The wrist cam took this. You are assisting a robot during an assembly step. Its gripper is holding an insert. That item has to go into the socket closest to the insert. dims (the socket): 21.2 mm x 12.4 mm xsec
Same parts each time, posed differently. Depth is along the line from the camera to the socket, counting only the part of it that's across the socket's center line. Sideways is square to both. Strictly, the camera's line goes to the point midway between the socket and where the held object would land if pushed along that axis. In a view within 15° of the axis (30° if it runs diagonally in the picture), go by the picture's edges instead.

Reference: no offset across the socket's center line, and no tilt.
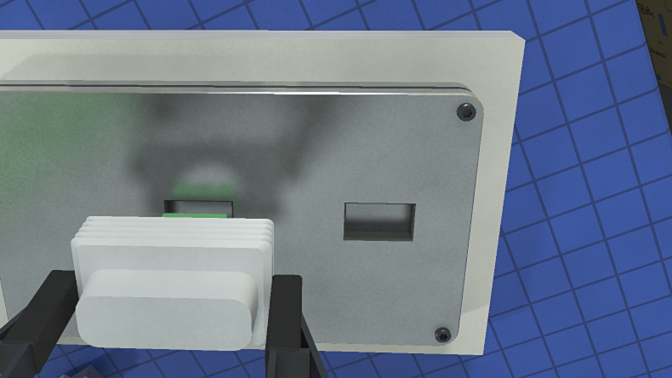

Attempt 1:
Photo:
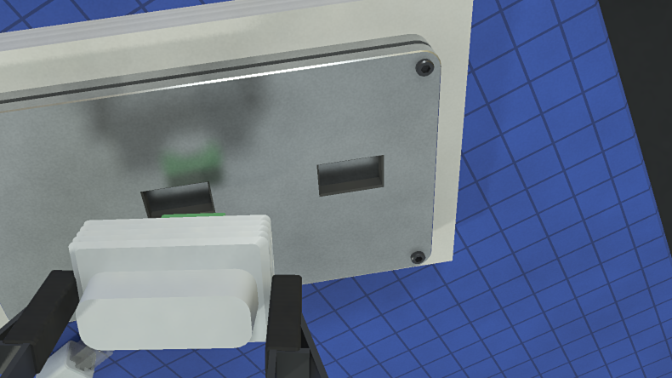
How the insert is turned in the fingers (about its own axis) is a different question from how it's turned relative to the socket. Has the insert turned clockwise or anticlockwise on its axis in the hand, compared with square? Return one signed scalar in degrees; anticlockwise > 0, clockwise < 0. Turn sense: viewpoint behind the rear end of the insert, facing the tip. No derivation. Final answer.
3
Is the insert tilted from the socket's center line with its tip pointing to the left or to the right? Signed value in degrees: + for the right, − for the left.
10
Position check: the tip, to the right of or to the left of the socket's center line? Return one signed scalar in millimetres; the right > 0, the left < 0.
5.7
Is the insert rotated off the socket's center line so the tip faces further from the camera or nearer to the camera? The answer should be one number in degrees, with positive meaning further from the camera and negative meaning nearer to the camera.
12
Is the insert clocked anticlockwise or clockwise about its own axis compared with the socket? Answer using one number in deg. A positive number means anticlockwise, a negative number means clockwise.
-3
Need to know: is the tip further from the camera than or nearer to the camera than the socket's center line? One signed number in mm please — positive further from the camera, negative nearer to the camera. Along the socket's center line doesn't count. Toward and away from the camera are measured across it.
0.4
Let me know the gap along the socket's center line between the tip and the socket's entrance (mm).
12.3

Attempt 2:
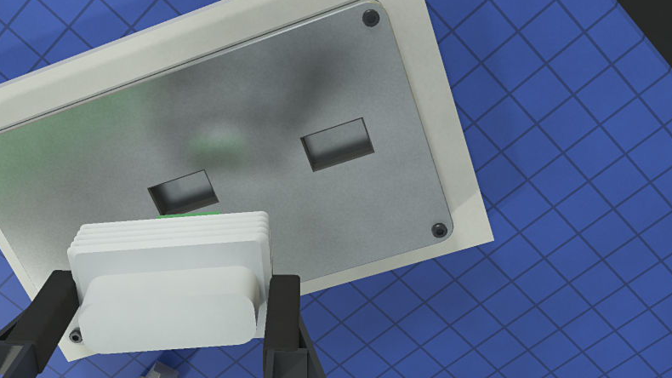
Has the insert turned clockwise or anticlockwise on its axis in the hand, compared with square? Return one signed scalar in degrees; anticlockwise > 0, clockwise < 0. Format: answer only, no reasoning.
4
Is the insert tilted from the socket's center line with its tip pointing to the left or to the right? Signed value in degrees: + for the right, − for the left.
-3
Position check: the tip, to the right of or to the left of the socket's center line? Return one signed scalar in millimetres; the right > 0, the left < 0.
6.6
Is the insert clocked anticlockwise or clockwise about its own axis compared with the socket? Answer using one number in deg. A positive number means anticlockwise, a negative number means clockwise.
-16
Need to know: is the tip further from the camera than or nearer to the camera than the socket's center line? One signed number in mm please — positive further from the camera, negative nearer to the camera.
-4.6
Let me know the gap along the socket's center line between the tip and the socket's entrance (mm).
26.3

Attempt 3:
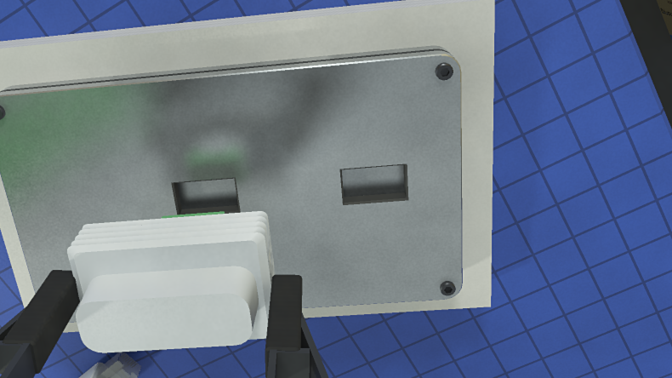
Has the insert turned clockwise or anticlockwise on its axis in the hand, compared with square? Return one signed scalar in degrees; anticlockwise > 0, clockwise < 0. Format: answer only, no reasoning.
6
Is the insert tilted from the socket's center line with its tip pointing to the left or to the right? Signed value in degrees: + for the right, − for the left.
0
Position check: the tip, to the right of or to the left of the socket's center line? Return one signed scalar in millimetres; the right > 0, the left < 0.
0.2
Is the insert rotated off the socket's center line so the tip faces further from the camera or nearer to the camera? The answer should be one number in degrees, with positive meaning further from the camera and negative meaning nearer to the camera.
0
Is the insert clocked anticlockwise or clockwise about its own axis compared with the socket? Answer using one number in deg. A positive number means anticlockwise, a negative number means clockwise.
0
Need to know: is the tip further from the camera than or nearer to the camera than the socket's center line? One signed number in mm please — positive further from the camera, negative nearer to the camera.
0.4
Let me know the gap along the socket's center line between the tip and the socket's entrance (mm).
20.3

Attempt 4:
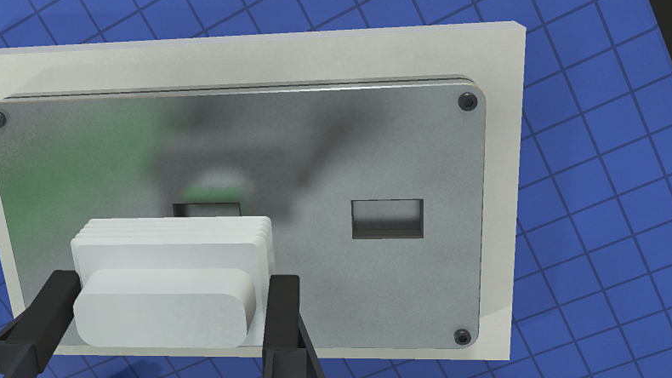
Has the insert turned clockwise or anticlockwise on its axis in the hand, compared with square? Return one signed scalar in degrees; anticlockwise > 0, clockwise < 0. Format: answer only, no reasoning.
4
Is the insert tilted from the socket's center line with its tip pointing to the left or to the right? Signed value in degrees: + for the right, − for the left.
0
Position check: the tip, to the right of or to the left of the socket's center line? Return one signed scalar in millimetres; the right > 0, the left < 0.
-0.2
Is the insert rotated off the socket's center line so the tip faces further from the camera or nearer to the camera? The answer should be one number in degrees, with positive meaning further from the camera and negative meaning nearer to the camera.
0
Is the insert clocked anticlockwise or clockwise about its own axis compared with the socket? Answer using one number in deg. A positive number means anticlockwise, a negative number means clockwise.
0
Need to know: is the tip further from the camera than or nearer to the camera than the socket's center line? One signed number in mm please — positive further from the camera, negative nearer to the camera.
0.3
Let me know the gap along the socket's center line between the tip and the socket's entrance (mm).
7.4

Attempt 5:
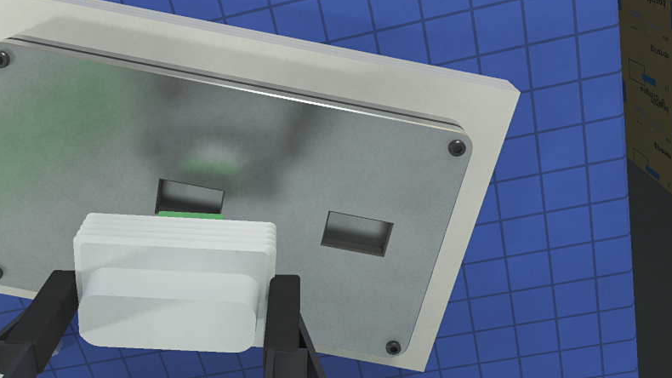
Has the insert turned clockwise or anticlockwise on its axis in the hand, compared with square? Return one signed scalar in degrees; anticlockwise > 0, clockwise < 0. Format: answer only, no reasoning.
-4
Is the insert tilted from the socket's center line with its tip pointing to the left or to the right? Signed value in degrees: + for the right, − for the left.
-3
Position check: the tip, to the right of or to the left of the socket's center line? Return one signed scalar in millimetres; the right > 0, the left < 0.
3.5
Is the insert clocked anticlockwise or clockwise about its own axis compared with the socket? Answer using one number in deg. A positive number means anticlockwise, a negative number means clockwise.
7
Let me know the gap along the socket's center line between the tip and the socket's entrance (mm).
15.5

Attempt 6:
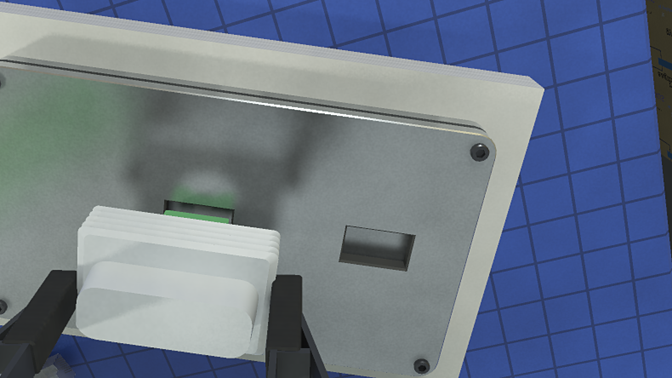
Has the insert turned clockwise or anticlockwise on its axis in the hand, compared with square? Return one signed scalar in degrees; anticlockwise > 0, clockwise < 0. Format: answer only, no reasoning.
-8
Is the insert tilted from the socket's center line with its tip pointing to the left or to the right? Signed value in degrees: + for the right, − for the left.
0
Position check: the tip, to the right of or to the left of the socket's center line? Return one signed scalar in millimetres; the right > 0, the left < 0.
0.2
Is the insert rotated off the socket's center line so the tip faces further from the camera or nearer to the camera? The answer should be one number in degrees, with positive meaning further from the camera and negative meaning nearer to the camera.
0
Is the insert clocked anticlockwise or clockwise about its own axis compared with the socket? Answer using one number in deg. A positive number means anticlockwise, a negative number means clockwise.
0
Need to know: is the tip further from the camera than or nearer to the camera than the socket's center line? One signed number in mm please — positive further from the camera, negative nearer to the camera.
0.3
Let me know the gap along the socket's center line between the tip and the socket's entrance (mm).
3.0
